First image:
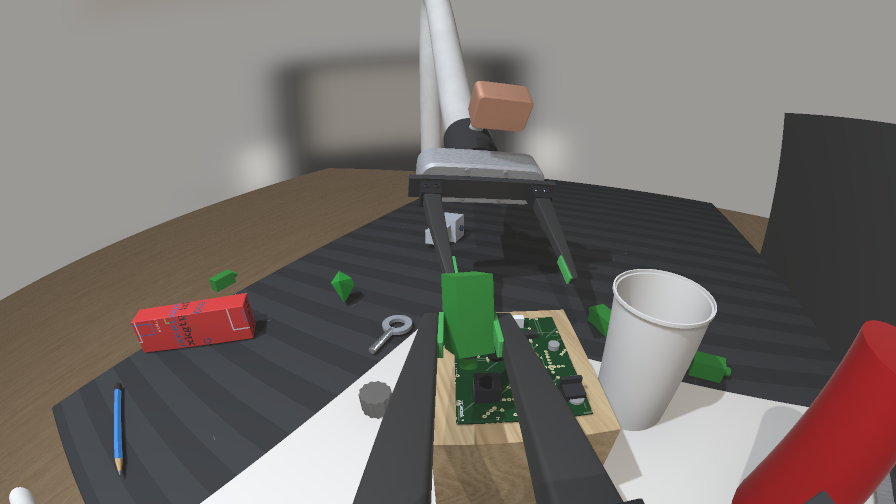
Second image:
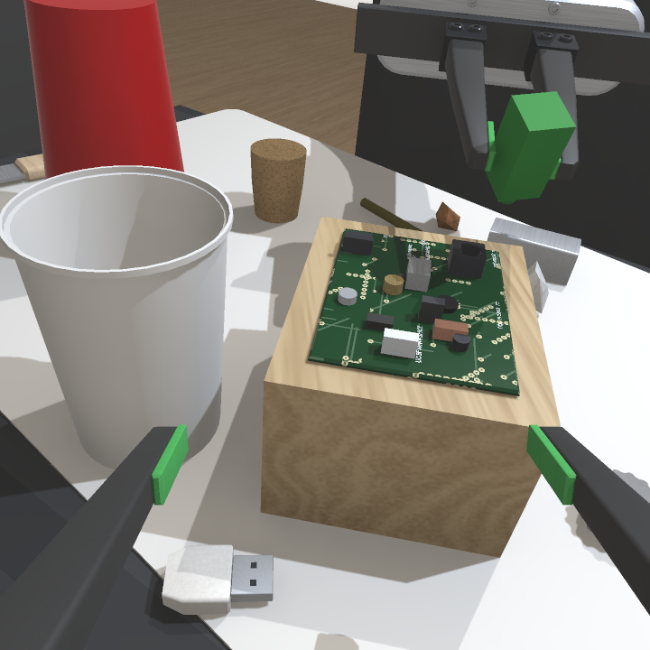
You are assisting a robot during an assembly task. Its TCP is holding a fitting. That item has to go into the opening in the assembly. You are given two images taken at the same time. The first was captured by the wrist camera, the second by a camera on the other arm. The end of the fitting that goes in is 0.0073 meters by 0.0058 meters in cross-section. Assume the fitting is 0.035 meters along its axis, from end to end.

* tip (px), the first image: (469, 366)
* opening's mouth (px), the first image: (487, 381)
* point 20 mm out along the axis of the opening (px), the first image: (489, 345)
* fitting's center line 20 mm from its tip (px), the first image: (467, 315)
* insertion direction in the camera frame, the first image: [0.02, 0.92, 0.39]
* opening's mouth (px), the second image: (469, 249)
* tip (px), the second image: (505, 196)
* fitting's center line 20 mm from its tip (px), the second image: (525, 151)
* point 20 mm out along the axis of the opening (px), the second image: (483, 195)
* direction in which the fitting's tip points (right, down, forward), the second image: [-0.04, 0.50, 0.86]
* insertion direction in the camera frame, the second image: [-0.08, 0.78, 0.62]
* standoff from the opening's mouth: 16.9 mm
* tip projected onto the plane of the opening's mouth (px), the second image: (492, 240)
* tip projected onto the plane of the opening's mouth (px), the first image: (468, 397)
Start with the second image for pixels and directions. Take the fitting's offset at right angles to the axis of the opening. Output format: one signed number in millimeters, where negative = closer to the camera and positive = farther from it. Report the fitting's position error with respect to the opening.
10.5
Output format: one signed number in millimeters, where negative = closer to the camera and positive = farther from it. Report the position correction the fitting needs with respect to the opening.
-10.5
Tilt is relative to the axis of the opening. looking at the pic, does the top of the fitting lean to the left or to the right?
right
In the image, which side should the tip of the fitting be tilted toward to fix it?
Right
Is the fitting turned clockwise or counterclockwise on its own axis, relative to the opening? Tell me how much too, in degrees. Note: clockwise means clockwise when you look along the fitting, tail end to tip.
21° counterclockwise
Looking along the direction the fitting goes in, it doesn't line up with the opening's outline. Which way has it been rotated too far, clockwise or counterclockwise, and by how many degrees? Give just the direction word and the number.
counterclockwise 21
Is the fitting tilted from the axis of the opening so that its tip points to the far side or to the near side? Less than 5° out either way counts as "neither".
far side
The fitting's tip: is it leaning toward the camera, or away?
away
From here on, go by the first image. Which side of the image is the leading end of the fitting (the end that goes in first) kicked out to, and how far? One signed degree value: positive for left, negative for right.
-4°
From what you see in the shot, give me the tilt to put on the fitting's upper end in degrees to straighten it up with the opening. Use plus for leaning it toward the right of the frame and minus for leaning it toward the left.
4°
